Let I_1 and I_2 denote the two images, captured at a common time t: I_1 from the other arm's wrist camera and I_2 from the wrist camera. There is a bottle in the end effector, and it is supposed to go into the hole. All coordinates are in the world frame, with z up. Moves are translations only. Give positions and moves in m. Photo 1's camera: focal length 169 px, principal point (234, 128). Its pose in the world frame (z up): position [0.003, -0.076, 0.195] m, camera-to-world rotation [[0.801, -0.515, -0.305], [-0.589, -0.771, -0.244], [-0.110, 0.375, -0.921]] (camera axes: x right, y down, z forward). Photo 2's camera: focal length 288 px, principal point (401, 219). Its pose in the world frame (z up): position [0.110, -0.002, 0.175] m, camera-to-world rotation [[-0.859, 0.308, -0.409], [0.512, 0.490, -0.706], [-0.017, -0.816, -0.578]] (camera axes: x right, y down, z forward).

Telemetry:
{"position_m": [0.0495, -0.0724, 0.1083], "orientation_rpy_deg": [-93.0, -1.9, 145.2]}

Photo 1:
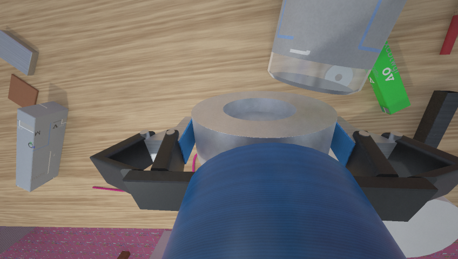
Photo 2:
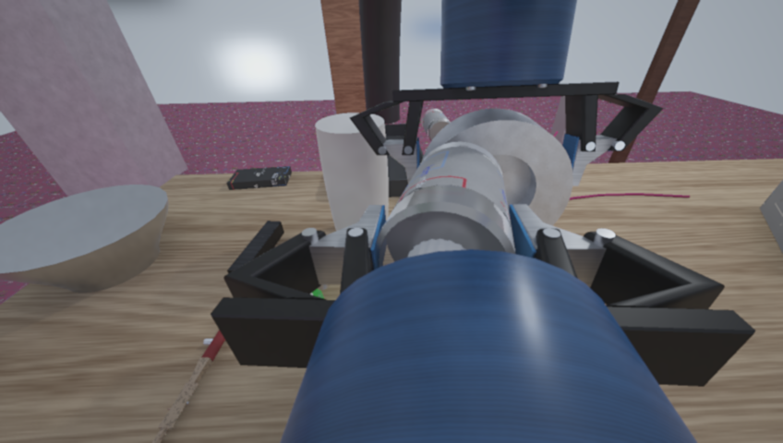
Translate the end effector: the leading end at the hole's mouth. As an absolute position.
[0.0196, -0.0726, 0.0940]
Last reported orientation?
[-93.0, -1.9, 145.2]
